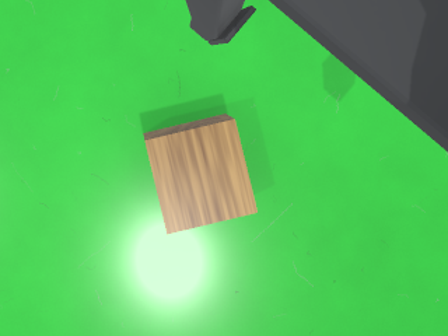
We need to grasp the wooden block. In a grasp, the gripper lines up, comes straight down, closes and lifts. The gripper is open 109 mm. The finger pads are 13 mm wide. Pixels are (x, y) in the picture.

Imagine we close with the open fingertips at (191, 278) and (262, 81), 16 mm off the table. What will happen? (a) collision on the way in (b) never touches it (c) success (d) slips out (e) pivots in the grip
d
